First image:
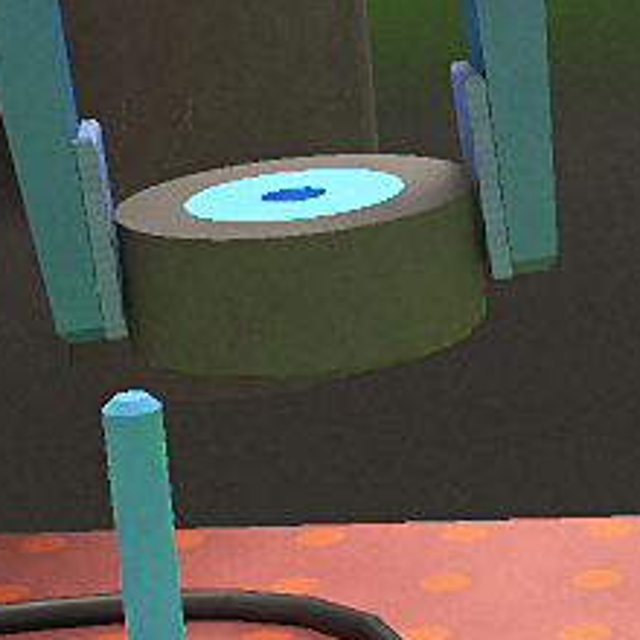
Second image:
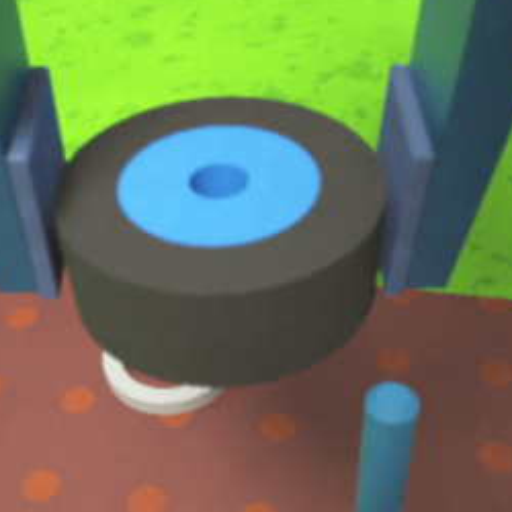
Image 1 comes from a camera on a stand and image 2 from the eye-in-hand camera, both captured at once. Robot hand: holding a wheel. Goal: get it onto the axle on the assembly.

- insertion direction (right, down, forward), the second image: [0.05, 0.71, 0.70]
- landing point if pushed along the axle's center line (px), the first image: (314, 410)
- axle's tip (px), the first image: (130, 396)
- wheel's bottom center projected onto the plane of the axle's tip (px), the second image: (229, 325)
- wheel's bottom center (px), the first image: (307, 332)
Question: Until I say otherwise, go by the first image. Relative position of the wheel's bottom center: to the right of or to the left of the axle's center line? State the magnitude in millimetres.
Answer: right, 18.9 mm
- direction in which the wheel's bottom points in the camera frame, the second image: [0.04, 0.72, 0.70]
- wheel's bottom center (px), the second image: (225, 278)
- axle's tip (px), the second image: (392, 395)
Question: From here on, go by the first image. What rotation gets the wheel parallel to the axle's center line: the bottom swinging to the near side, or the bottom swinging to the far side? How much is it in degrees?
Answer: near side, 1°
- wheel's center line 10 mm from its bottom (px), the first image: (298, 236)
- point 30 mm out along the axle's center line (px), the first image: (101, 118)
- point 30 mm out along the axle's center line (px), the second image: (419, 187)
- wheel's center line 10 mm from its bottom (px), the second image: (220, 212)
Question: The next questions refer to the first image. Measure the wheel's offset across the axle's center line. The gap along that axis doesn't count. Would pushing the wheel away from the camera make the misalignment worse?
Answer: No
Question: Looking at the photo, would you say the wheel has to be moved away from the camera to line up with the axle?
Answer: Yes
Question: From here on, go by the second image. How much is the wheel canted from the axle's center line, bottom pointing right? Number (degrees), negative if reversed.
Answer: -1
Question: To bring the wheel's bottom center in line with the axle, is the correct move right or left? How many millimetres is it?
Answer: right, 20.0 mm
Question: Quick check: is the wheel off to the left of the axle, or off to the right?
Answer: It's off to the left.
